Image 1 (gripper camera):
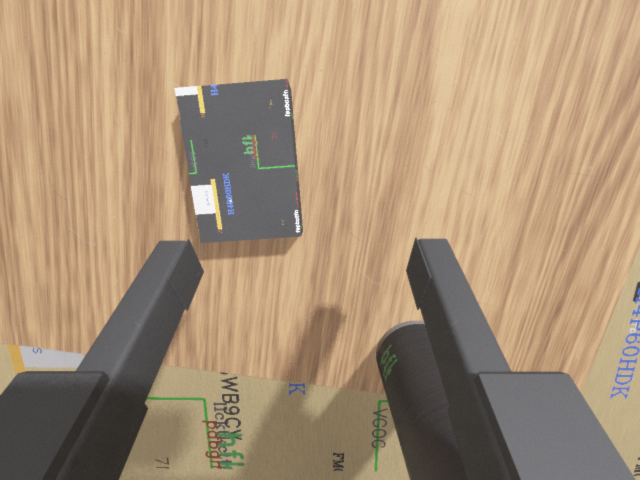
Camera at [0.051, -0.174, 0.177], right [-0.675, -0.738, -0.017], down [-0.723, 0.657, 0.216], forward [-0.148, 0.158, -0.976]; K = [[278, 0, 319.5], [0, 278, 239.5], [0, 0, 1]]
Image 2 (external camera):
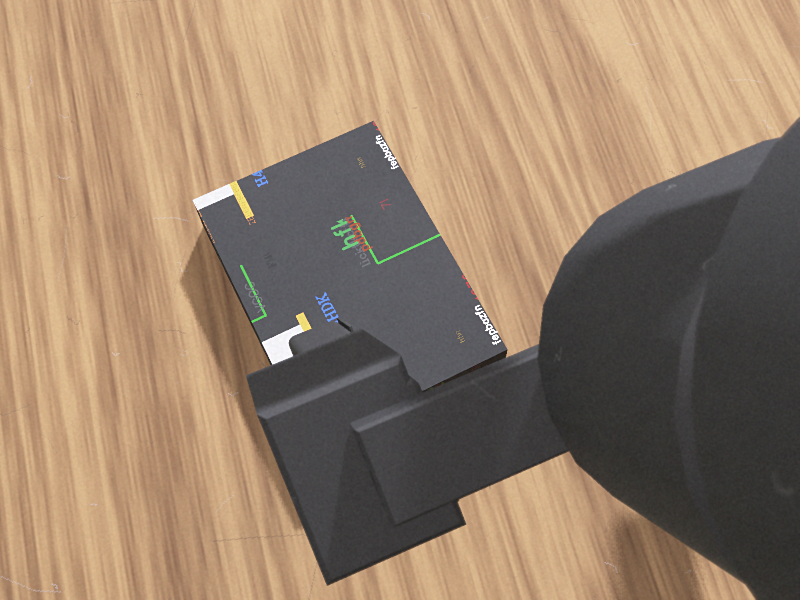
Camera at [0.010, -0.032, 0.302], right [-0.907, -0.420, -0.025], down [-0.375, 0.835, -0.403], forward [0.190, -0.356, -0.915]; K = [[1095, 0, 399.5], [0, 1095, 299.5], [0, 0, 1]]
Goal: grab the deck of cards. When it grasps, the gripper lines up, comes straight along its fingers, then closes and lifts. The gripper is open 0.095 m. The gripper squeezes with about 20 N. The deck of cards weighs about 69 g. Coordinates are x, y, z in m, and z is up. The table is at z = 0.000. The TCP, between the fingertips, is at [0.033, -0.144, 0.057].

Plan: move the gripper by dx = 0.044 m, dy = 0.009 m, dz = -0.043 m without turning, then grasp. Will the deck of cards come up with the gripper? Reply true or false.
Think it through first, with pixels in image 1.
Open fingertips: [163, 192] and [327, 190]
Their height above the table: 0.014 m
Way in: clear.
The fingers overlap it by 0.009 m from their tips.
Width at the pads: 0.060 m
Once gripped, the pads press on it about 5° from head-on.
Weight: about 69 g
Center of mass: [245, 166]
The pads can hold that.
Answer: true

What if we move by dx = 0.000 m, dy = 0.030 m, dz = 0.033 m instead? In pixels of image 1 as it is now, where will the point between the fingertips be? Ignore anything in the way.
[232, 337]

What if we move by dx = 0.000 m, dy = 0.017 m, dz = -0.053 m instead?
[290, 249]

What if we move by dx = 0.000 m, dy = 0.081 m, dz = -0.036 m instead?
[212, 323]

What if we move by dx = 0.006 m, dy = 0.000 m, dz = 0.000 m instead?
[292, 246]

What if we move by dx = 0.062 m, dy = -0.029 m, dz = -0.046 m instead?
[271, 120]

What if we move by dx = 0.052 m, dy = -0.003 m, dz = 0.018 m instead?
[204, 158]

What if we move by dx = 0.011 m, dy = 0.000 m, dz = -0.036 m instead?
[294, 224]

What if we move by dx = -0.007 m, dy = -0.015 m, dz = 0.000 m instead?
[339, 245]
